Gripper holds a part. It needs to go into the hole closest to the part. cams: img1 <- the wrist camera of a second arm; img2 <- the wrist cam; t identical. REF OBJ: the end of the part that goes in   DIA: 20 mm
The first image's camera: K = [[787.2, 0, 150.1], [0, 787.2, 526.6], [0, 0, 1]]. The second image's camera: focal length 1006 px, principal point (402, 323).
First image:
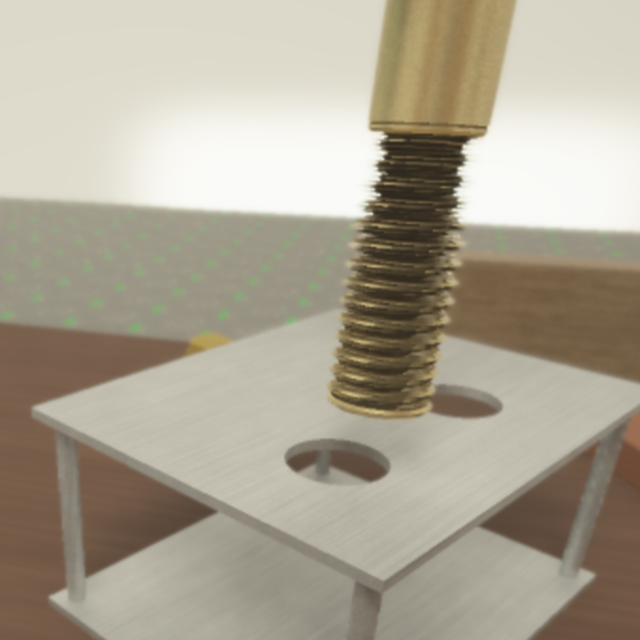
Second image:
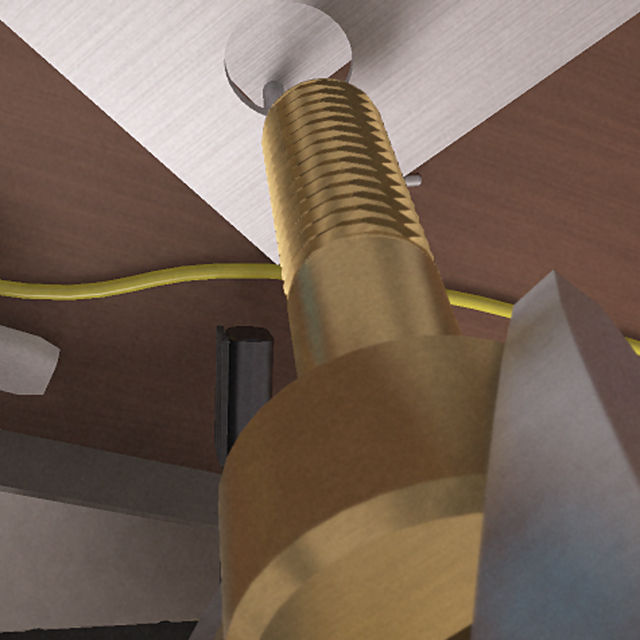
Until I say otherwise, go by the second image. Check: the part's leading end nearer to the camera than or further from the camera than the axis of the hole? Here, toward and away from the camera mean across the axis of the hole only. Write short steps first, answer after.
The second image: tip at (322, 133), hole at (289, 63)
The first image: tip at (376, 404), hole at (336, 460)
Let g be the gap along the axis, d the offset away from the second image's camera, and s the offset to the right in the second image
s ≈ 4.4 mm
In the second image it looks 11.1 mm out along the axis: 0.45 g + 0.89 d - 0.02 s = 11.1
In the first image it looks 11.4 mm out along the axis: 0.9 g - 0.41 d + 0.16 s = 11.4
Solving: g = 14.3 mm, d = 5.3 mm
=> further
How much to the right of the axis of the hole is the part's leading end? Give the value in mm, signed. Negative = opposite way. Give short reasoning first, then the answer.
Tip at (322, 133), hole at (289, 63)
Gap along the axis ≈ 14.3 mm
Pushed straight in, it lands at (317, 90)
Its miss has a component of 26.0 px to the right
Scale that way ≈ 5.93 px/mm
Offset = 26.0 / 5.93 = 4.4 mm
=> 4.4
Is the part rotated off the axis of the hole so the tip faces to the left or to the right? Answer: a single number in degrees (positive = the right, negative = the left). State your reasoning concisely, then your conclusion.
Tip at (322, 133)
50 mm back along its center line: (369, 315)
If it were straight, that would be at (346, 342)
The difference has a component of 25.1 px to the right
At about 8.17 px/mm, that's 25.1 / 8.17 = 3.1 mm
Its rear end leans asin(3.1 / 50) = 4° that way, so its tip points to the left
=> -4
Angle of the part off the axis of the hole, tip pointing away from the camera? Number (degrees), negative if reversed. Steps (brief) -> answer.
Tip at (322, 133)
50 mm back along its center line: (369, 315)
If it were straight, that would be at (346, 342)
The difference has a component of 23.7 px nearer to the camera
At about 6.1 px/mm, that's 23.7 / 6.1 = 3.9 mm
Its rear end leans asin(3.9 / 50) = 4° that way, so its tip points further from the camera
=> 4
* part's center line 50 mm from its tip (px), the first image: (430, 107)
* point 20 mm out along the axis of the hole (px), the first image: (349, 367)
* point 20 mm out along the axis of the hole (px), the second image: (293, 124)
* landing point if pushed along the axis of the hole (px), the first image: (366, 471)
